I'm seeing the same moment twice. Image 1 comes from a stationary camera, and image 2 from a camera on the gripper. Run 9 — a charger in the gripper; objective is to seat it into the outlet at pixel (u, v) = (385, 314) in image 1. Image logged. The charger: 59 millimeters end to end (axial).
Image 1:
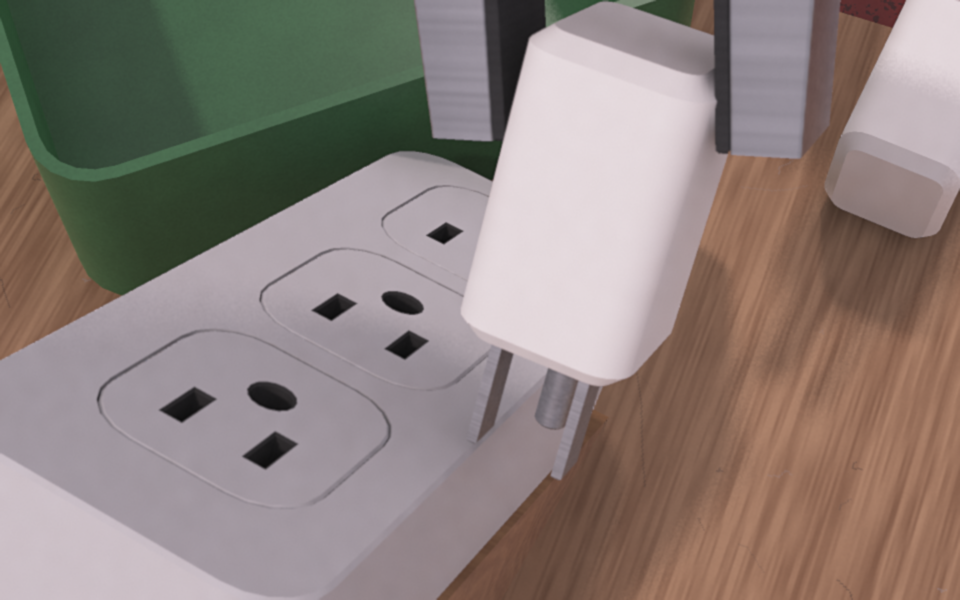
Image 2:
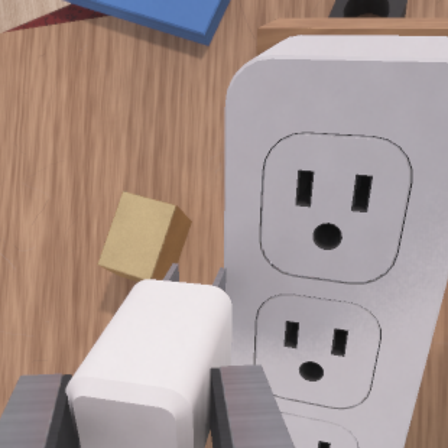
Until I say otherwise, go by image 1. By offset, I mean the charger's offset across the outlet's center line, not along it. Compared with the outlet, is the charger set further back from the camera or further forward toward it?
Further forward

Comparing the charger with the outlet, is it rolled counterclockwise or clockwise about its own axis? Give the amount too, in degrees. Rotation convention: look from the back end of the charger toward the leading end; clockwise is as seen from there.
0°

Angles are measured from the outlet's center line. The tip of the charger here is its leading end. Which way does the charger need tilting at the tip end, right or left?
Left

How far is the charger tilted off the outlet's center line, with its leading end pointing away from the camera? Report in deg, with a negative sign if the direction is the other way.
-2

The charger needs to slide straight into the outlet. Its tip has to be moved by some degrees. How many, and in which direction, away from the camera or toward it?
2 degrees, away from the camera.
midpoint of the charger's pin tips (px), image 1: (534, 438)
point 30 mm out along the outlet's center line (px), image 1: (445, 139)
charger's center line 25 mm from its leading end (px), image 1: (580, 279)
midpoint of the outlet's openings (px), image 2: (313, 354)
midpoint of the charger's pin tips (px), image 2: (200, 292)
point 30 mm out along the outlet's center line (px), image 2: (291, 426)
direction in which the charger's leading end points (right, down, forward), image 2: [0.25, -0.56, 0.79]
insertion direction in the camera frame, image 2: [0.34, -0.55, 0.77]
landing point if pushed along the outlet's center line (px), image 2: (202, 289)
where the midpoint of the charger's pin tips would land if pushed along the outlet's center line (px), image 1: (530, 449)
